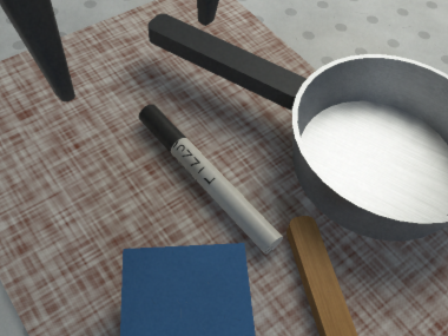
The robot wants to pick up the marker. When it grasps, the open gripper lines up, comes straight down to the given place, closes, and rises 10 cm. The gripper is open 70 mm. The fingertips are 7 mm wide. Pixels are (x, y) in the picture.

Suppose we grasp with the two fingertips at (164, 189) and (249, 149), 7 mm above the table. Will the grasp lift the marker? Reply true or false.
true
